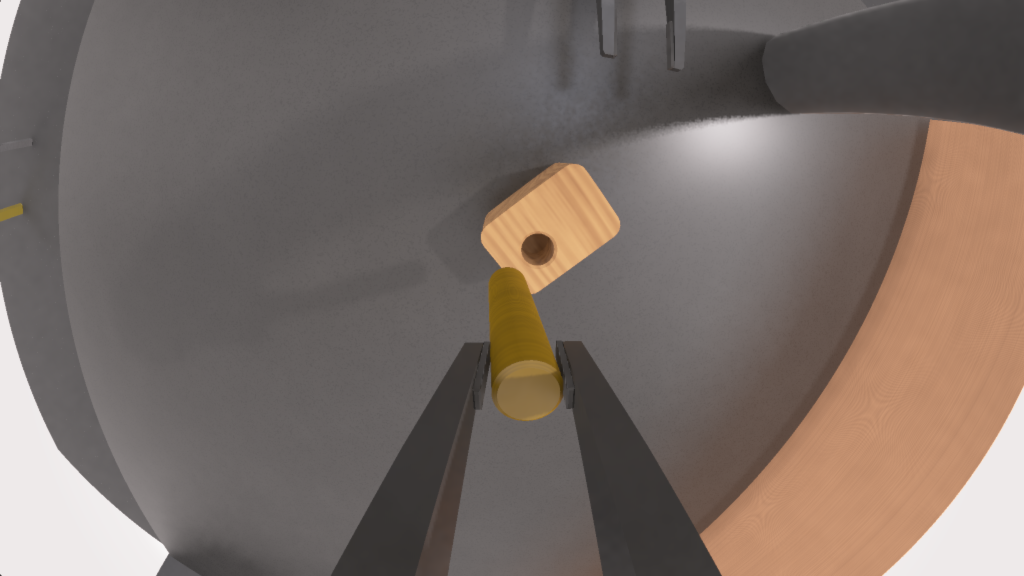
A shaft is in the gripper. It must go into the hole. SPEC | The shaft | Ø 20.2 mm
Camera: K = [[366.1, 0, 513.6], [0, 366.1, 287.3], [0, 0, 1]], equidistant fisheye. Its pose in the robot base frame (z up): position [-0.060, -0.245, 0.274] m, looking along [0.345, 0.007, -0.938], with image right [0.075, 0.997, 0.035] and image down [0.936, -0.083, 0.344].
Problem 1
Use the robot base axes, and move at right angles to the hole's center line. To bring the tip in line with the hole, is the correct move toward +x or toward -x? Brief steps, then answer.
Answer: Move to the right ≈ 21.0 mm, along [-0.13, 0.99, 0.00]
Move away from the viewer ≈ -6.1 mm, along [0.99, 0.13, 0.00]
x: 21.0 × -0.13 + -6.1 × 0.99 = -8.8 mm
Answer: -x
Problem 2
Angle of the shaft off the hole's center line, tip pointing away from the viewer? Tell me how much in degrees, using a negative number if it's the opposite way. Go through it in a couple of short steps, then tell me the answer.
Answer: If it were straight, the shaft would be seen about 20° from end-on
It's seen about 17° from end-on
Its rear end leans 20 - 17 = 3° toward the viewer, so its tip points away from the viewer
Answer: +3
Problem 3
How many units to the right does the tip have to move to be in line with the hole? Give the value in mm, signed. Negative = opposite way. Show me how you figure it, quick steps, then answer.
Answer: Tip at [507, 284], hole at [538, 250]
Gap along the axis ≈ 33.1 mm
Pushed straight in, it lands at [506, 266]
Its miss has a component of 34.4 px to the left
Scale that way ≈ 1.63 px/mm
Offset = 34.4 / 1.63 = 21.1 mm
Answer: +21.1
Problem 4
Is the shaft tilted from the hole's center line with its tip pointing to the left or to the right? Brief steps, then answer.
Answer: Tip at [507, 284]
50 mm back along its center line: [514, 320]
If it were straight, that would be at [509, 326]
The difference has a component of 5.9 px to the right
At about 2.48 px/mm, that's 5.9 / 2.48 = 2.4 mm
Its rear end leans asin(2.4 / 50) = 3° that way, so its tip points to the left
Answer: left
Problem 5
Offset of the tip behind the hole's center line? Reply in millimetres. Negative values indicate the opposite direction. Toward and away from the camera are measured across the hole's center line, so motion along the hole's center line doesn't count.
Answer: +6.1
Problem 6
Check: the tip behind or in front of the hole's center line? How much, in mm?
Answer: behind, 6.1 mm
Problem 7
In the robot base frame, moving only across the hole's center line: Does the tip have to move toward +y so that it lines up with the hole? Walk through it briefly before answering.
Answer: Move to the right ≈ 21.0 mm, along [-0.13, 0.99, 0.00]
Move away from the viewer ≈ -6.1 mm, along [0.99, 0.13, 0.00]
y: 21.0 × 0.99 + -6.1 × 0.13 = 20.0 mm
Answer: yes
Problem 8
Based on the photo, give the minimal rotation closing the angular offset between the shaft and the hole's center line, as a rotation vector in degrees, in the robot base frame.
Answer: [2, 3, 0]
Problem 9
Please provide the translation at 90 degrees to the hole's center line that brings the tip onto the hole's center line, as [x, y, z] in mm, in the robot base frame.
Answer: [-8.8, 20.1, 0.0]
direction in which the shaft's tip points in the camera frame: [-0.07, -0.30, 0.95]
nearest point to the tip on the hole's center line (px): [544, 265]
